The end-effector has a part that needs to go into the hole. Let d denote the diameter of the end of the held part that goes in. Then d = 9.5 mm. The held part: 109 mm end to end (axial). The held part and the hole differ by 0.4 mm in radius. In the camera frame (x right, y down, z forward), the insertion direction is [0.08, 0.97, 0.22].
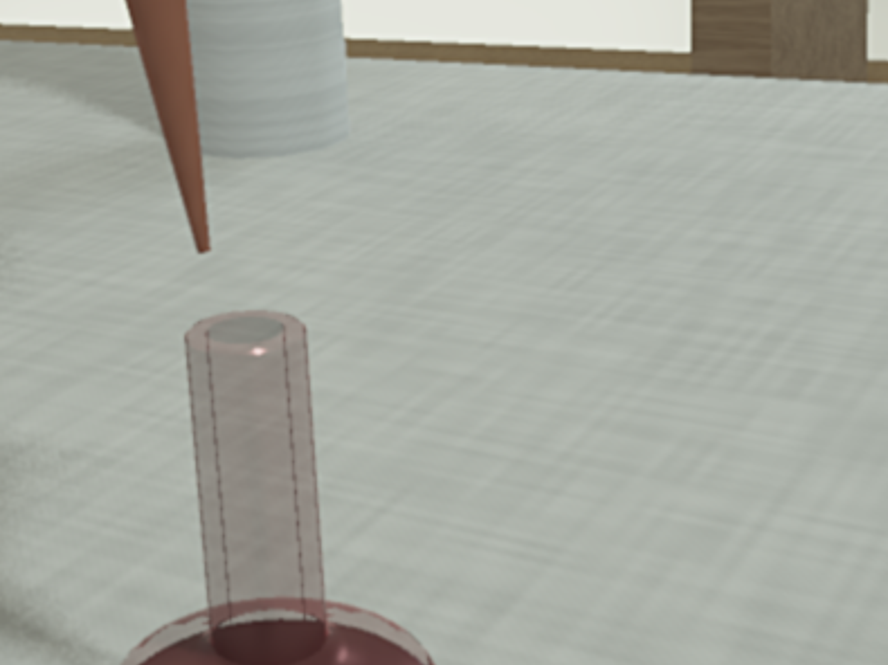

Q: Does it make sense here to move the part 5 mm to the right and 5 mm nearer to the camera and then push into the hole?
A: Not yet. Swing the part's back end 5.9° to the right, pivoting on its bottom. Then make that move, and push it straight in.
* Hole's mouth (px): [245, 329]
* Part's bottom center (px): [204, 251]
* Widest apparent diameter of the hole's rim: 78 px
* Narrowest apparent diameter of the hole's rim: 27 px
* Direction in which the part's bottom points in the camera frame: [0.19, 0.96, 0.21]
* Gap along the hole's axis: 10 mm
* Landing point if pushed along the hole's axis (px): [209, 320]
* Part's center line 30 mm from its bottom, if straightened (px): [185, 29]
